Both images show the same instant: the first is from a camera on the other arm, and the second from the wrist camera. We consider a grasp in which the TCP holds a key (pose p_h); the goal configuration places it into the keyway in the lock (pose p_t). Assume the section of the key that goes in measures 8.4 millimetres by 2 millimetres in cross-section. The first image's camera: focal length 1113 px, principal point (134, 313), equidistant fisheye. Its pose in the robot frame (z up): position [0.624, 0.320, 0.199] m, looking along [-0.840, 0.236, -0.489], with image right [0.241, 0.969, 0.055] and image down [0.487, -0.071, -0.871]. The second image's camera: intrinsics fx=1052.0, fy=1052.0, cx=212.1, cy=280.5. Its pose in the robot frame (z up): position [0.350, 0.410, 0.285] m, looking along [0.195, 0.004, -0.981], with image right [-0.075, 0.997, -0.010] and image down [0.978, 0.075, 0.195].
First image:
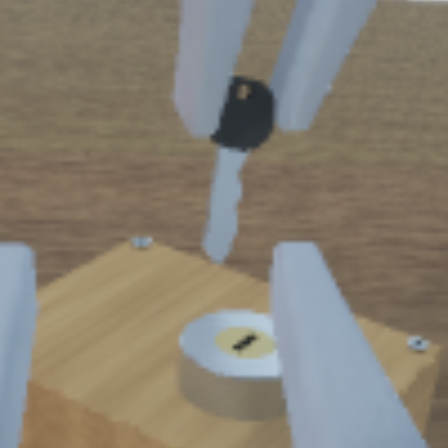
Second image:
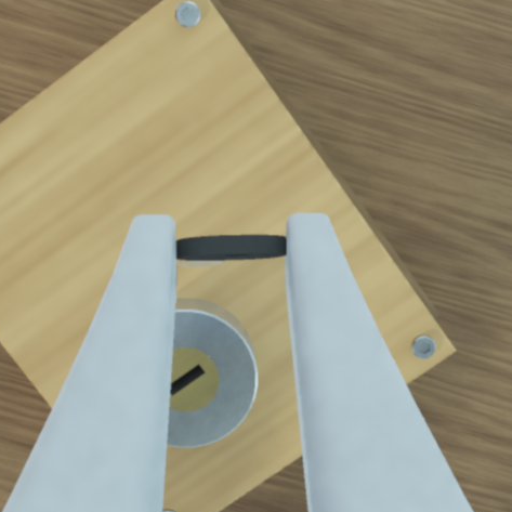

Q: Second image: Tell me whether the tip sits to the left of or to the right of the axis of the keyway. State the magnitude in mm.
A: right, 3 mm
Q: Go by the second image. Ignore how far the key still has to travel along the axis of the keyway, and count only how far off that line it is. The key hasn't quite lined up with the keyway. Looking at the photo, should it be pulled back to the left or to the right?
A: It should be pulled back to the left.
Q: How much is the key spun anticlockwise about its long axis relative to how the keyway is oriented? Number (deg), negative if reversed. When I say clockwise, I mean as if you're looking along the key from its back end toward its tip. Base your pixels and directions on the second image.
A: -35
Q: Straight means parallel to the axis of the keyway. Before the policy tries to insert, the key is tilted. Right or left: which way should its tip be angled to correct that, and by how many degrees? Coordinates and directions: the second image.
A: Right, 10 degrees
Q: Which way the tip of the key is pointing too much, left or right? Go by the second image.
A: It points too much to the left.
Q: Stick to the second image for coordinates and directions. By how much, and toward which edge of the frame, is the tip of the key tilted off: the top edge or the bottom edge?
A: 14° toward the bottom edge
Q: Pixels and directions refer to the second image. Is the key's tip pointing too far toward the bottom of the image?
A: Yes
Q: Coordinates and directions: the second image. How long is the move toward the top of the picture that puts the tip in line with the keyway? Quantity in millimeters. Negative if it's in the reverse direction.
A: -27
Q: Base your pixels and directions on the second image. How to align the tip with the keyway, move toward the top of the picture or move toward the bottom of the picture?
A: down
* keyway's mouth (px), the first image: (245, 342)
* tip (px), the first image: (216, 260)
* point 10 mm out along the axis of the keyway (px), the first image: (250, 305)
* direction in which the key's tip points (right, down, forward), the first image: [-0.15, 0.96, 0.22]
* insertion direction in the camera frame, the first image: [-0.06, 0.87, 0.49]
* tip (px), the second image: (196, 261)
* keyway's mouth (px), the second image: (185, 379)
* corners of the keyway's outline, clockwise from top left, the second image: (165, 387), (198, 363), (205, 372), (172, 395)
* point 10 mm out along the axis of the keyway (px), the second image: (183, 393)
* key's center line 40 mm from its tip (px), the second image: (233, 247)
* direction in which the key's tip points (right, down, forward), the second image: [-0.17, 0.04, 0.98]
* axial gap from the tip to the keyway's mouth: 8 mm
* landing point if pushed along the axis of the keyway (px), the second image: (197, 255)
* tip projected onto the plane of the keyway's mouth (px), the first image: (213, 287)
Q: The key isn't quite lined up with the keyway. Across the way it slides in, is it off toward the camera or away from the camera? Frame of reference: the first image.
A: away
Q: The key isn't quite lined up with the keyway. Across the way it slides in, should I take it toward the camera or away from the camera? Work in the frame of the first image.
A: toward
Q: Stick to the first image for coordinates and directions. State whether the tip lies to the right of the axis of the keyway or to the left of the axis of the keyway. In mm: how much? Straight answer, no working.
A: left, 9 mm
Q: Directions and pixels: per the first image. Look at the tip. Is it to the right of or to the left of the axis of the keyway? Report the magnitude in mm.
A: left, 9 mm
